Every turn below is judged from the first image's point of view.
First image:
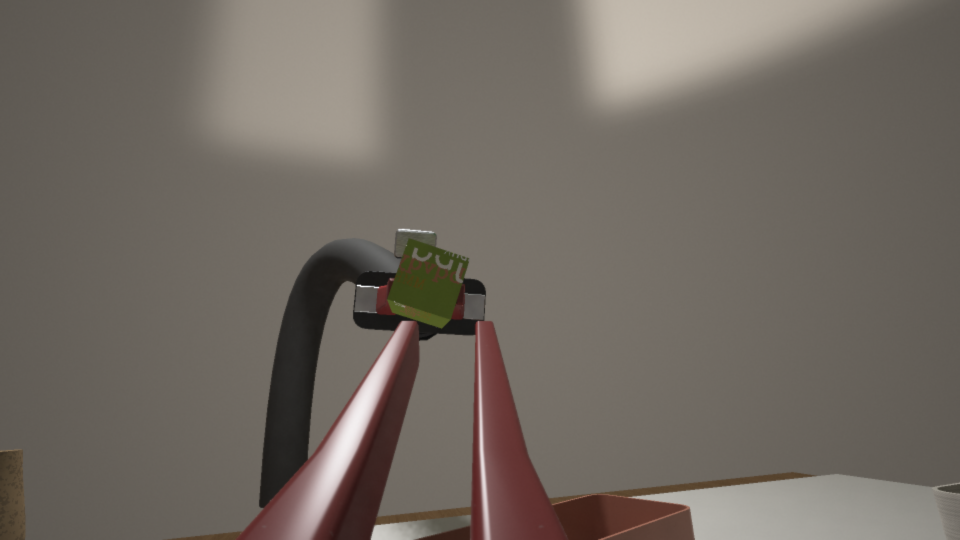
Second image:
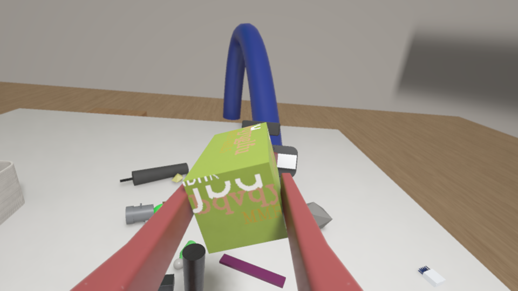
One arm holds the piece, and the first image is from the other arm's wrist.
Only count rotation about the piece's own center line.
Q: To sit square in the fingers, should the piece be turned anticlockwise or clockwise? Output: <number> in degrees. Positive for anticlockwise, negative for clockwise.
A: 14
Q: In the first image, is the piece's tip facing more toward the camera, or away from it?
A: Toward
